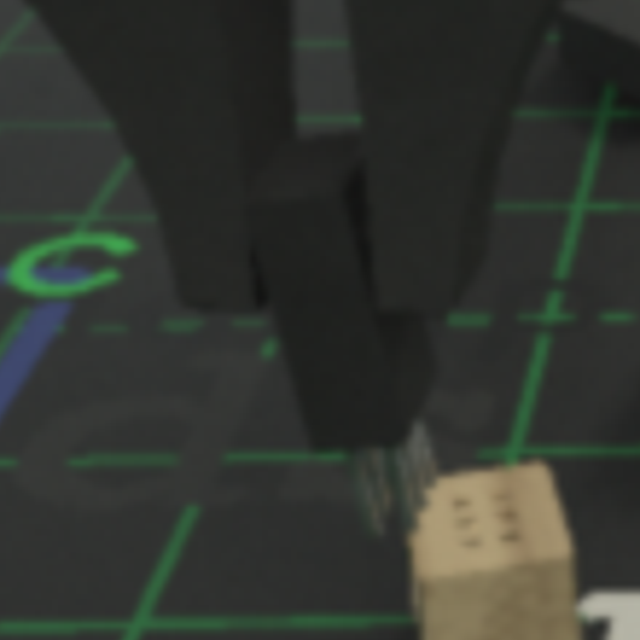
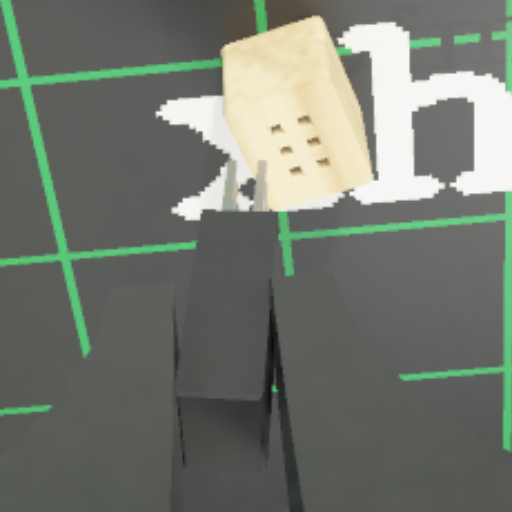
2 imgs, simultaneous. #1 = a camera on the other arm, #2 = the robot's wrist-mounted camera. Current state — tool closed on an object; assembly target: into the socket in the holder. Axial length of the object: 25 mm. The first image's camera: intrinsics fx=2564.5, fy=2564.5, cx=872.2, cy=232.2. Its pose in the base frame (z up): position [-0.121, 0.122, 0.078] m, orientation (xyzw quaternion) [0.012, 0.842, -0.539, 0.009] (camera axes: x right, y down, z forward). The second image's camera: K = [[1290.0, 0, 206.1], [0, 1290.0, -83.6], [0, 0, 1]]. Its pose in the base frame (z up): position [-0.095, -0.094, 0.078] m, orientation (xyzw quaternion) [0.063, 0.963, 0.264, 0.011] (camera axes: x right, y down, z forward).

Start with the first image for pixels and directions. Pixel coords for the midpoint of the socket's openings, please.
x=484, y=518
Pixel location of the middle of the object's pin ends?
x=403, y=509
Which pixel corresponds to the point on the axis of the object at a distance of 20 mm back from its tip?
x=327, y=229
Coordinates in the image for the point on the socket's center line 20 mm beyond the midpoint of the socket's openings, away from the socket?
x=454, y=237
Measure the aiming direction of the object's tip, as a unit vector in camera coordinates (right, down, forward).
[0.15, 0.89, 0.44]
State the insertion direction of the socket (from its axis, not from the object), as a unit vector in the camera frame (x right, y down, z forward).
[0.03, 0.91, 0.42]
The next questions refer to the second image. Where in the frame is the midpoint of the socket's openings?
x=299, y=147
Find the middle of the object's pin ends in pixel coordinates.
x=248, y=185
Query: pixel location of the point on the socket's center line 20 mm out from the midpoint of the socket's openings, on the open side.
x=320, y=330
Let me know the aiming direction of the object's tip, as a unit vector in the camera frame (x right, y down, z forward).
[0.11, -0.54, 0.84]
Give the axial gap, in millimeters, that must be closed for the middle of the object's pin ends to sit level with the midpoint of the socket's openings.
2.0 mm
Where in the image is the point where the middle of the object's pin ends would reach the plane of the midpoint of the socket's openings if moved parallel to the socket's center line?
x=247, y=169
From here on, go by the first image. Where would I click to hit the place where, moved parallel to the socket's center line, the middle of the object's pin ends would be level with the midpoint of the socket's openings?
x=406, y=536
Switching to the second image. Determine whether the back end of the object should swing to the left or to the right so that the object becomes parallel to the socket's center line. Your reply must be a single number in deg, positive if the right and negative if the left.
6.9
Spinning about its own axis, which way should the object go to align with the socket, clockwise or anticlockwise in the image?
It should go anticlockwise.
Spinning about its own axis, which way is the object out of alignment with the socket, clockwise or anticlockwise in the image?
It's out clockwise.
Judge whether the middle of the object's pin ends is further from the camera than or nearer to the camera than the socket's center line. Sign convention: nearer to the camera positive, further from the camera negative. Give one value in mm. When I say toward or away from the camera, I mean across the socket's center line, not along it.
-2.0
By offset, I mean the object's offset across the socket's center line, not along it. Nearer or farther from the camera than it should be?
farther
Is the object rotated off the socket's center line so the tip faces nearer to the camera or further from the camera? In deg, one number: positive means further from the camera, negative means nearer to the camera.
-1.6
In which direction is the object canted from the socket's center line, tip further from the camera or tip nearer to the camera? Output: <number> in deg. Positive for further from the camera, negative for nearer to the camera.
-1.6
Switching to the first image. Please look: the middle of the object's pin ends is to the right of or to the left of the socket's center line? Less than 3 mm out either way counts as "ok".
left
